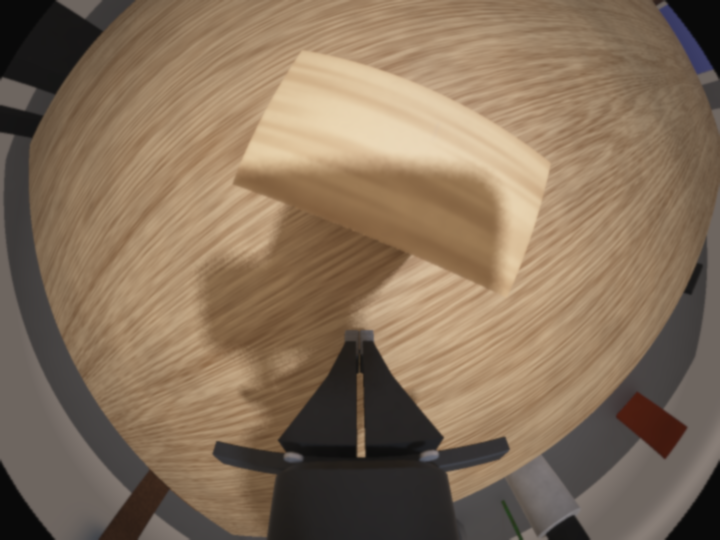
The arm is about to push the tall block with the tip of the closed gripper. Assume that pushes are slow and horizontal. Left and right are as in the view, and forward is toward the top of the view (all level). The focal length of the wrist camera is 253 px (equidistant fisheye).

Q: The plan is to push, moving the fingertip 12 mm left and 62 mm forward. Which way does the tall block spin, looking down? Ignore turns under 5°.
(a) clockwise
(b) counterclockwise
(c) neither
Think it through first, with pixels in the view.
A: The push goes from (359, 339) to (331, 196).
In the view, it goes mostly up.
The center of mass is at (383, 195). Projected to the push's height, it's at (376, 205).
The push's line passes left of the center of mass.
Pushing up, left of the center of mass, turns it clockwise.
Answer: a
